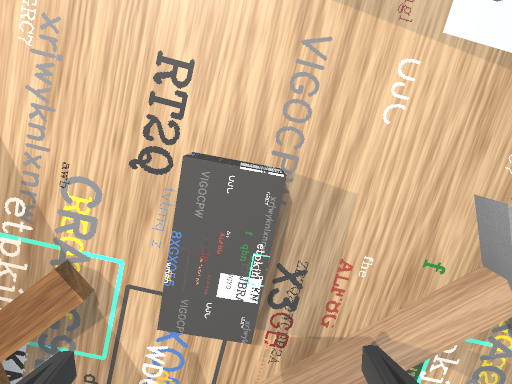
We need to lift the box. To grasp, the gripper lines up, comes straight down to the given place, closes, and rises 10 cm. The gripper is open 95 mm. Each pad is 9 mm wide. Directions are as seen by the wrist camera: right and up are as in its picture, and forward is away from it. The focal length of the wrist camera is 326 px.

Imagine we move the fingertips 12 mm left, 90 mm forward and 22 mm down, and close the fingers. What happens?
It's held firmly, and lifts cleanly.
